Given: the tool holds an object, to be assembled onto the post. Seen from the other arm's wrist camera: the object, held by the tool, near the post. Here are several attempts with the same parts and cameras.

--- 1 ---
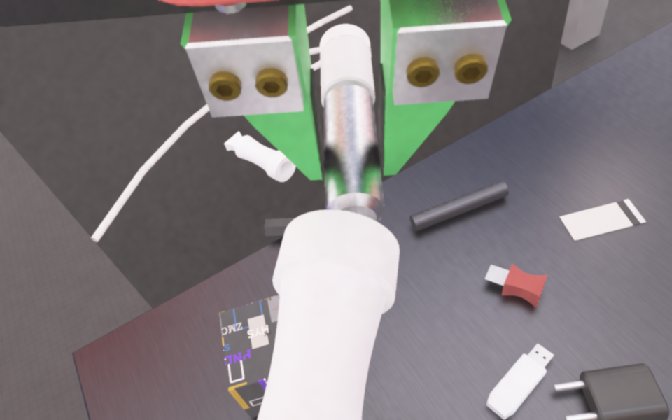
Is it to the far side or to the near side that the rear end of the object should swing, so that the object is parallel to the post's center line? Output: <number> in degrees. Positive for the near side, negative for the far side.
0

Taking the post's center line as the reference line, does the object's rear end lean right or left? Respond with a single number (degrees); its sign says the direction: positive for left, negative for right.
10

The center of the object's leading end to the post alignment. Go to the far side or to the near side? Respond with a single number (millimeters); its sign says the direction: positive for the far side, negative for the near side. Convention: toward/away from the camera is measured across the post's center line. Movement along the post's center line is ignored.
-0.3
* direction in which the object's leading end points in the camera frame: [0.15, -0.79, 0.60]

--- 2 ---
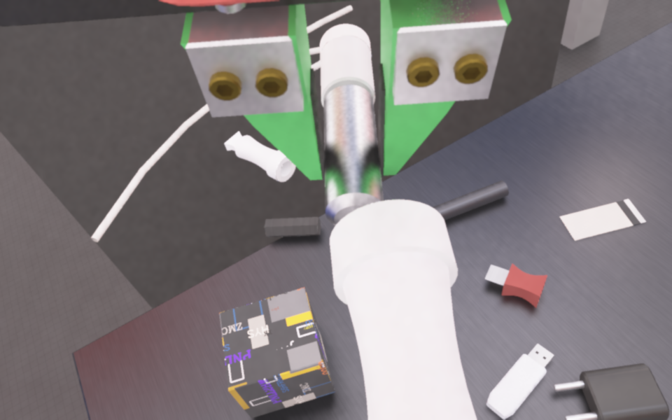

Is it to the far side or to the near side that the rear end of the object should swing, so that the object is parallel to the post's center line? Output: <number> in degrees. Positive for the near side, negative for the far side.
0

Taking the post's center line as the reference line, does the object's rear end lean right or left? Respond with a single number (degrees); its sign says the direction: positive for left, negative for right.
-4

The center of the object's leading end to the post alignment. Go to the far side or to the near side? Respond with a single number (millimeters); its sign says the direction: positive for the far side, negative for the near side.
0.1
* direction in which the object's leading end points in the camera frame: [-0.09, -0.78, 0.62]

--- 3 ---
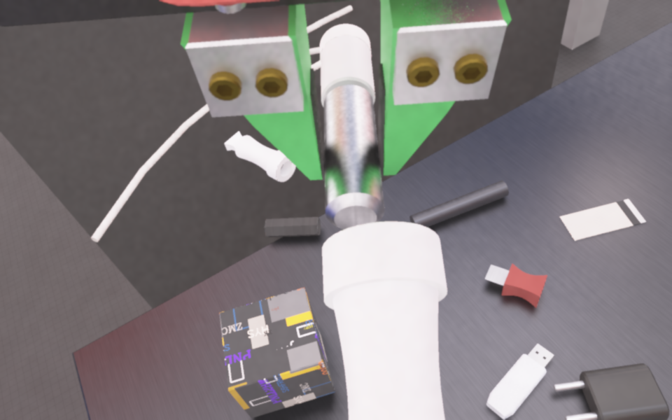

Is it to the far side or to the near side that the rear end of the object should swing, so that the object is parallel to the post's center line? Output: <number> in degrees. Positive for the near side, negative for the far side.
12

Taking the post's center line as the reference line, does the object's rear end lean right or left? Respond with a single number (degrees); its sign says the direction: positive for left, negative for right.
0
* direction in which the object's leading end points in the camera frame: [-0.05, -0.90, 0.44]

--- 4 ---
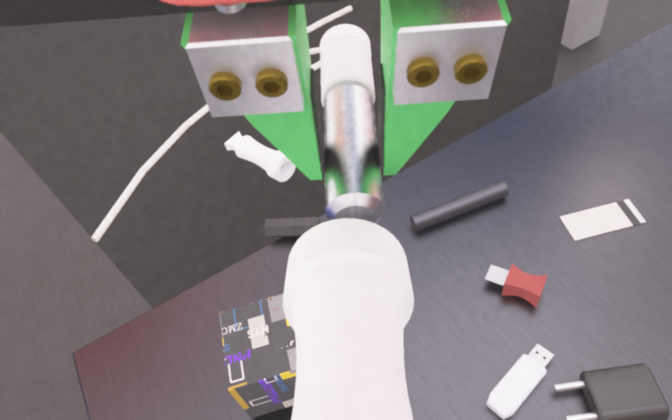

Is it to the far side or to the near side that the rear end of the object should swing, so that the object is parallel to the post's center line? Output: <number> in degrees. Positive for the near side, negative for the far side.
-21

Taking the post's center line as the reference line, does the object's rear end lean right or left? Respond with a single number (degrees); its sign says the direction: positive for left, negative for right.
0

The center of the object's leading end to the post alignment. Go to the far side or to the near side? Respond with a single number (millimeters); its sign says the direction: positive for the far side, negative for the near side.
-0.8
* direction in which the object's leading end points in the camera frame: [0.00, -0.51, 0.86]

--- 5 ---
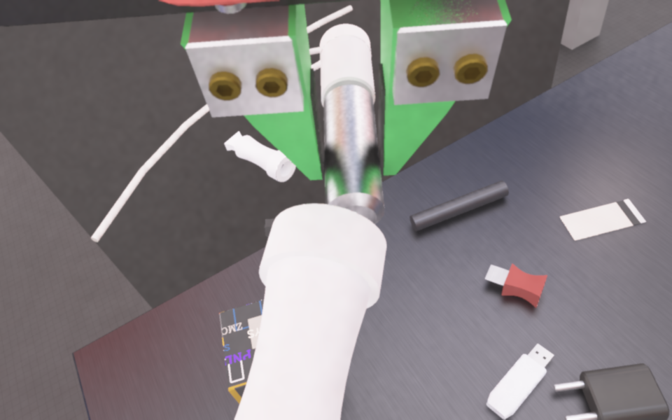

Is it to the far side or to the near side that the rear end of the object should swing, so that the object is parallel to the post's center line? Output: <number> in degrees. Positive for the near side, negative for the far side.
2

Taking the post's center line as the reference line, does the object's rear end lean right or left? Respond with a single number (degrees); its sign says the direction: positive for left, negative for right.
12

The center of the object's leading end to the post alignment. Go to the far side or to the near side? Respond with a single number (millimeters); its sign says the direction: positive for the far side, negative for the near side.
0.2
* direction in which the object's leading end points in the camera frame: [0.18, -0.80, 0.58]

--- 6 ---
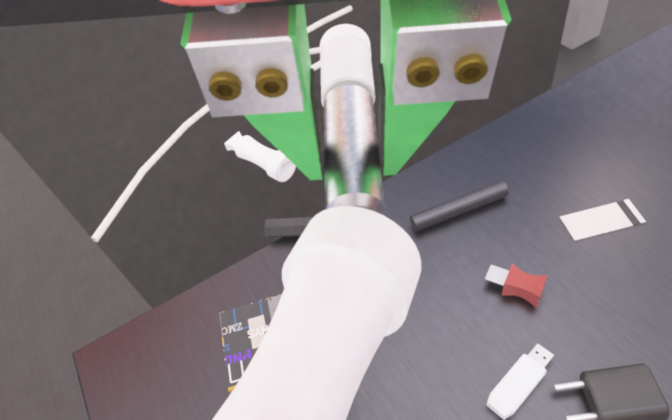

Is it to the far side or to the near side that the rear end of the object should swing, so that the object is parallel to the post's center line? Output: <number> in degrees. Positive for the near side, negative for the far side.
-14

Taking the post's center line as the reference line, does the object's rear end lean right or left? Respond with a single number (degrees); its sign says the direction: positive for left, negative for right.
21

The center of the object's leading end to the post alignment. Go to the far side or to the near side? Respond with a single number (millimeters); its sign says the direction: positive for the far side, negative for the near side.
3.4
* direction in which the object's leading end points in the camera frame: [0.34, -0.61, 0.72]

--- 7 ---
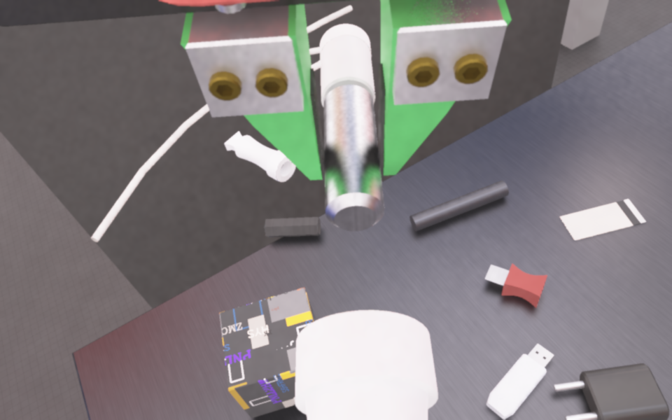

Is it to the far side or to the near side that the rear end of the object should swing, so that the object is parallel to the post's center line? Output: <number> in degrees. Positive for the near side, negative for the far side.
0

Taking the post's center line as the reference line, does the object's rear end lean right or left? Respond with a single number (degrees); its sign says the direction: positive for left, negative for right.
0

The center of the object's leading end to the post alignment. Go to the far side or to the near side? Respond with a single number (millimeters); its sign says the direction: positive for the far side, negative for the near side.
0.0
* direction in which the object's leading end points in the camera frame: [-0.03, -0.79, 0.61]

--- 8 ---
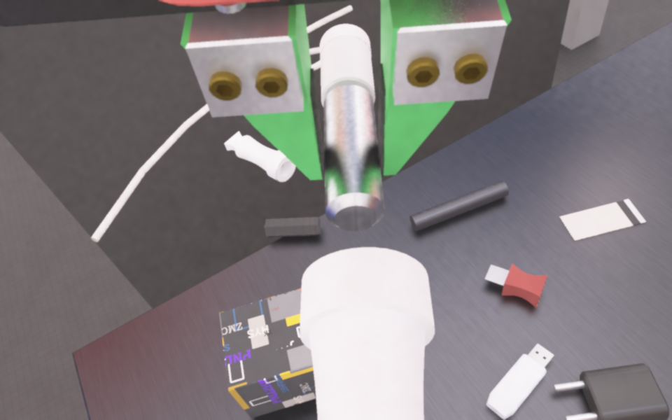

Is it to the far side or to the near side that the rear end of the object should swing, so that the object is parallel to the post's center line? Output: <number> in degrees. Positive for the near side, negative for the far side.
0

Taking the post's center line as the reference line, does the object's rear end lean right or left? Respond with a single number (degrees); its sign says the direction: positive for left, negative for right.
1

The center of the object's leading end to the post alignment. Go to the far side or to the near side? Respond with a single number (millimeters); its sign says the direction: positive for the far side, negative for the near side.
2.0
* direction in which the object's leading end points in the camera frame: [0.00, -0.79, 0.61]
